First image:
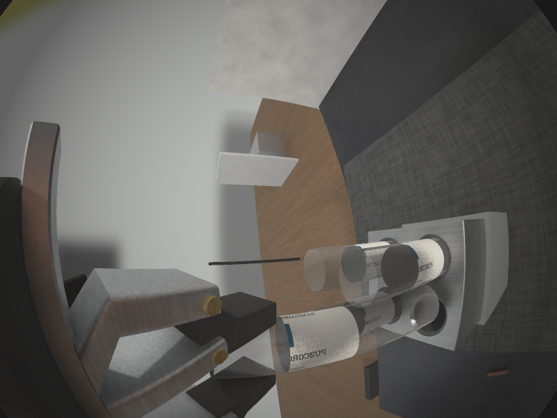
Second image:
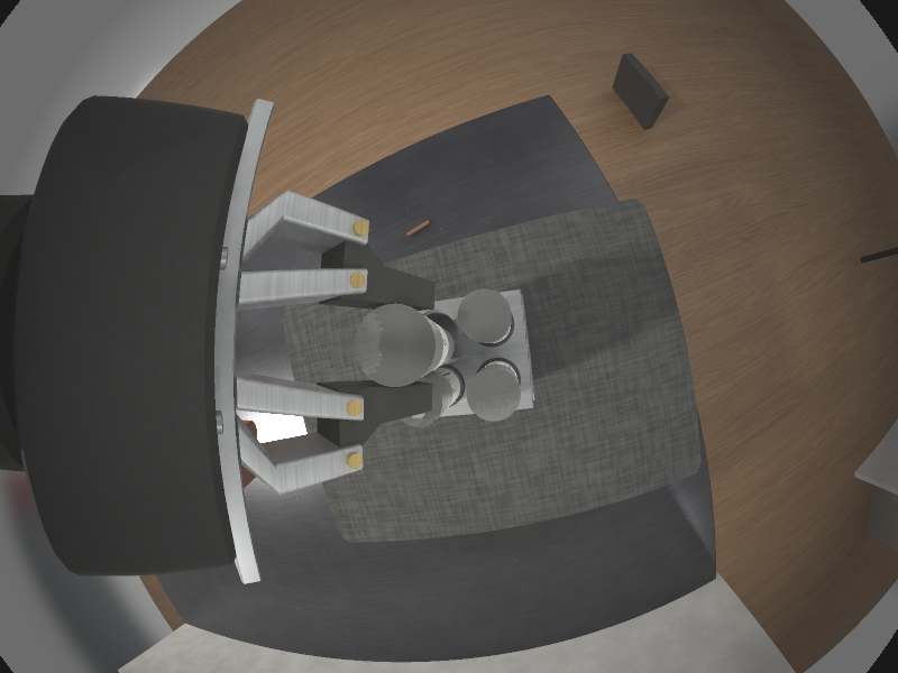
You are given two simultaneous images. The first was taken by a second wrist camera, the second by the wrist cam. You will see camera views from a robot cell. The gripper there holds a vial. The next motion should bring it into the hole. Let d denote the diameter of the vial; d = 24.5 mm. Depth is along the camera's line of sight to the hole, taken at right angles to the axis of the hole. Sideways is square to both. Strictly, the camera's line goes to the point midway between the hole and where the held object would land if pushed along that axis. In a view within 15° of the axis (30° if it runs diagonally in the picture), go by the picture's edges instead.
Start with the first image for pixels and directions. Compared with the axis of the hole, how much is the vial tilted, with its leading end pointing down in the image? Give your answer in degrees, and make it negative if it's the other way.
4
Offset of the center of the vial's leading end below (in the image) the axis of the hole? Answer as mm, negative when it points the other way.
-7.5
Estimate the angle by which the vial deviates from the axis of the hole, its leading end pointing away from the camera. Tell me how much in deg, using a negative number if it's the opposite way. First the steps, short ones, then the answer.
If it were straight, the vial would be seen about 35° from end-on
It's seen about 40° from end-on
Its back end leans 40 - 35 = 5° away from the camera, so its leading end points toward the camera
Answer: -5
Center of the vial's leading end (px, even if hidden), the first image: [423, 304]
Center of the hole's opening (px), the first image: [427, 315]
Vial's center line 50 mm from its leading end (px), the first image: [357, 328]
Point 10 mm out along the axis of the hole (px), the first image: [419, 320]
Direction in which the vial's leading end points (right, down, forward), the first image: [0.98, 0.00, 0.21]
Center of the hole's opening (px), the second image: [436, 331]
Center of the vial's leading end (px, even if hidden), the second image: [434, 346]
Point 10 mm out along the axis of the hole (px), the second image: [433, 330]
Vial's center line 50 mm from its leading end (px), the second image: [424, 346]
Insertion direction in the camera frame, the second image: [0.20, 0.01, 0.98]
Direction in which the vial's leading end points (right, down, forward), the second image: [0.09, 0.02, 1.00]
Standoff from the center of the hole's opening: 7.4 mm
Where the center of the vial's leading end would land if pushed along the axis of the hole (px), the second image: [437, 346]
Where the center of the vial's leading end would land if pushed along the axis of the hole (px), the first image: [429, 300]
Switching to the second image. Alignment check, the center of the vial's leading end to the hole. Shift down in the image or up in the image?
Up
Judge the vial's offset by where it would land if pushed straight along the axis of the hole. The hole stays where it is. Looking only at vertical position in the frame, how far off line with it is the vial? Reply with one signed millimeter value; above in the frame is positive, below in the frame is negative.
-9.8 mm
